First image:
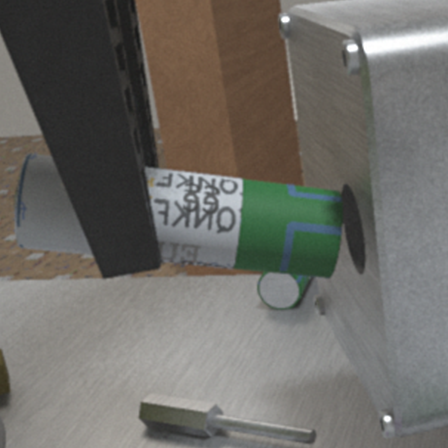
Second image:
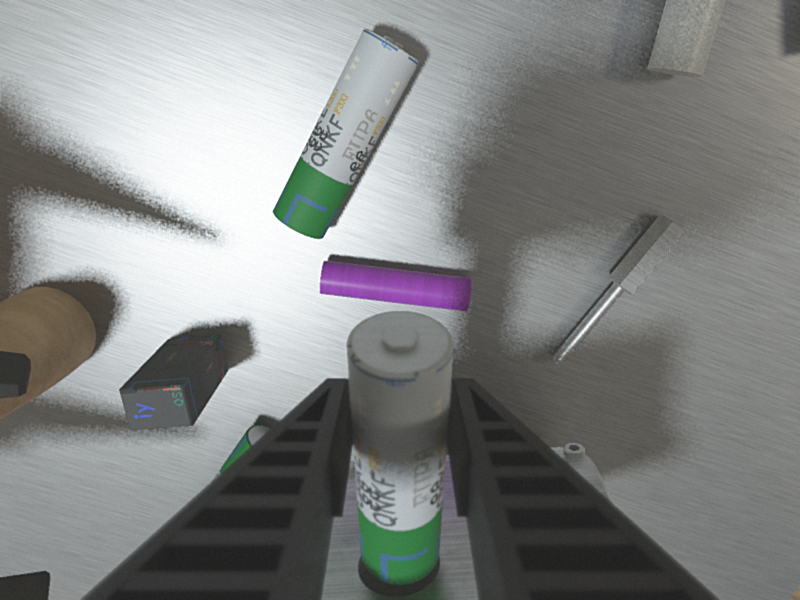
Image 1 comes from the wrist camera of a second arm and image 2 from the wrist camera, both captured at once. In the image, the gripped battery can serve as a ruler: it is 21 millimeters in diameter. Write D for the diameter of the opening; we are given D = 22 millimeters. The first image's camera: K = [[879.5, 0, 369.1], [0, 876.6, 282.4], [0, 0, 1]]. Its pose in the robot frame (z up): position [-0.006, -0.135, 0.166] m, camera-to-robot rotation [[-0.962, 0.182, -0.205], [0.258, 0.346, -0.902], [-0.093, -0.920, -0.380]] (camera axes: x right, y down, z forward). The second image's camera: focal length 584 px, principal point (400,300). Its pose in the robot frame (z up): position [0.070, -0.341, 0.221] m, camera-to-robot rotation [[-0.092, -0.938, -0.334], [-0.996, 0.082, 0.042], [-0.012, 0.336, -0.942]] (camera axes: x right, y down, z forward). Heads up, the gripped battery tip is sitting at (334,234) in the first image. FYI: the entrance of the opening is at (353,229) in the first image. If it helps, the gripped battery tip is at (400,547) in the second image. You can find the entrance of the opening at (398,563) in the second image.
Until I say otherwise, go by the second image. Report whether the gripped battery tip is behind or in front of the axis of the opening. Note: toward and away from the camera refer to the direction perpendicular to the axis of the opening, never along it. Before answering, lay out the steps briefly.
The second image: tip at (400,547), opening at (398,563)
The first image: tip at (334,234), opening at (353,229)
Let g be the gap along the axis, d the offset away from the second image's camera, and s the offset to the right in the second image
s ≈ 0.8 mm
In the second image it looks 3.7 mm out along the axis: 0.72 g + 0.69 d = 3.7
In the first image it looks 0.6 mm across the axis (down is positive): 0.97 d - 0.23 s = 0.6
Solving: g = 4.4 mm, d = 0.8 mm
Answer: behind

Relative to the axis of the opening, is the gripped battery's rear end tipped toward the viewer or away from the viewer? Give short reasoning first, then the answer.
If it were straight, the gripped battery would be seen about 48° from end-on
It's seen about 32° from end-on
Its rear end leans 48 - 32 = 16° toward the viewer, so its tip points away from the viewer
Answer: toward

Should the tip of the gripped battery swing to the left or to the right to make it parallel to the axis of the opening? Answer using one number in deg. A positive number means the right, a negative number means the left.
4
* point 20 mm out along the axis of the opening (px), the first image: (270,243)
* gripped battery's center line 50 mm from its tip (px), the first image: (117,210)
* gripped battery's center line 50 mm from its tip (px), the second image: (400,413)
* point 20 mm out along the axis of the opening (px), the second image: (391,501)
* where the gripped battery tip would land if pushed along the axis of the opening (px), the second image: (401,560)
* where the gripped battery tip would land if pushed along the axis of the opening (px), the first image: (352,231)
